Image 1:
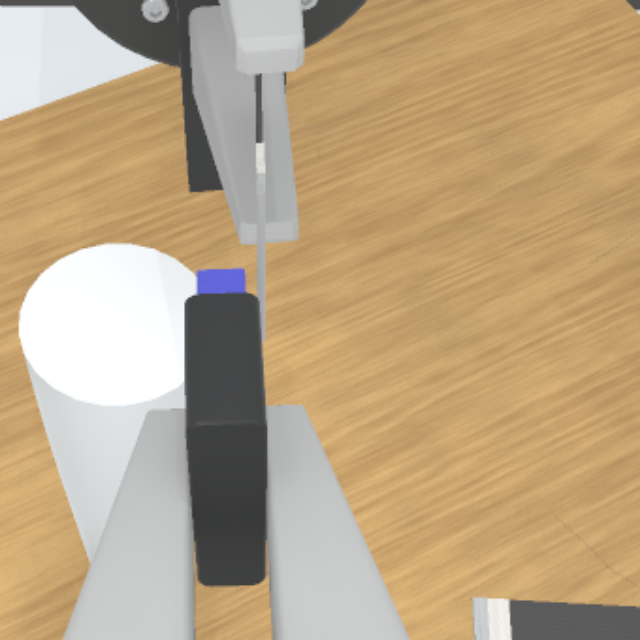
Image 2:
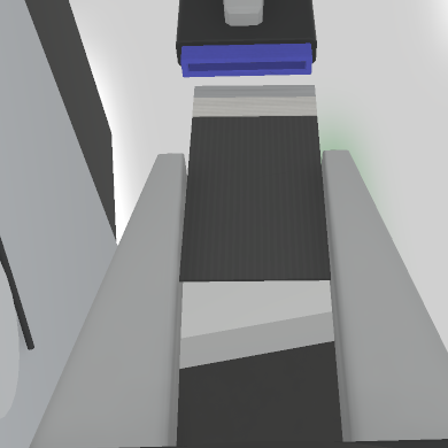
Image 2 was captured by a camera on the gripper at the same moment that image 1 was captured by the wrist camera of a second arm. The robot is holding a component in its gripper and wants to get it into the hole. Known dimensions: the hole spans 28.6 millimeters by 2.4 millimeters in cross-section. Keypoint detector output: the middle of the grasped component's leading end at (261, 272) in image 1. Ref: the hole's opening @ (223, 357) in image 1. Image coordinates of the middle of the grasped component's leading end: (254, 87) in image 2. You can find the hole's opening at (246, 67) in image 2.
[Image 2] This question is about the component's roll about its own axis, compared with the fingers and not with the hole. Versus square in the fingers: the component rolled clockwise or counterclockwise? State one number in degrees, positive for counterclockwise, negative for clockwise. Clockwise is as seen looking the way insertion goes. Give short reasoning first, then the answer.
Across its tip, its midline runs from (195, 87) to (314, 86)
Square in the fingers, that would run from (195, 87) to (314, 86)
So it's rolled about 0°
Answer: 0

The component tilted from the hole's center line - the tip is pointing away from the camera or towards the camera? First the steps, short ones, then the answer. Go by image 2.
Tip at (254, 87)
50 mm back along its center line: (255, 268)
If it were straight, that would be at (259, 273)
The difference has a component of 4.8 px towards the camera
At about 2.97 px/mm, that's 4.8 / 2.97 = 1.6 mm
Its back end leans asin(1.6 / 50) = 2° that way, so its tip points away from the camera
Answer: Away

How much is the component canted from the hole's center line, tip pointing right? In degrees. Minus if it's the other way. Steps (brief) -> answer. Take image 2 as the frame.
Tip at (254, 87)
50 mm back along its center line: (255, 268)
If it were straight, that would be at (259, 273)
The difference has a component of 4.3 px left
At about 5.46 px/mm, that's 4.3 / 5.46 = 0.8 mm
Its back end leans asin(0.8 / 50) = 1° that way, so its tip points right
Answer: 1

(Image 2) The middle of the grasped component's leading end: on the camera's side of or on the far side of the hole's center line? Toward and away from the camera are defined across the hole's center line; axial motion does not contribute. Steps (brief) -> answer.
Image 2: tip at (254, 87), hole at (246, 67)
Image 1: tip at (261, 272), hole at (223, 357)
Let g be the gap along the axis, d the offset away from image 2's camera, and s the offset to the right in image 2
s ≈ 1.7 mm
In image 2 it looks 4.5 mm out along the axis: 0.66 g + 0.75 d - 0.01 s = 4.5
In image 1 it looks 5.5 mm across the axis (right is positive): -1.0 d - 0.01 s = 5.5
Solving: g = 13.1 mm, d = -5.5 mm
Answer: Camera's side
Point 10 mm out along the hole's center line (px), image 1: (221, 300)
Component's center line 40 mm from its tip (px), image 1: (258, 89)
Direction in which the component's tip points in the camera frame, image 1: [0.00, 0.80, -0.60]
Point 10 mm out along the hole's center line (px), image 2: (247, 95)
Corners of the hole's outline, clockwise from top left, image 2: (188, 64), (305, 62), (305, 69), (188, 72)
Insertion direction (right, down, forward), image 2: [-0.03, -0.77, 0.64]
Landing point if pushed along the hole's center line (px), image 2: (253, 49)
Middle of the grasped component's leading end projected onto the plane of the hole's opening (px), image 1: (266, 346)
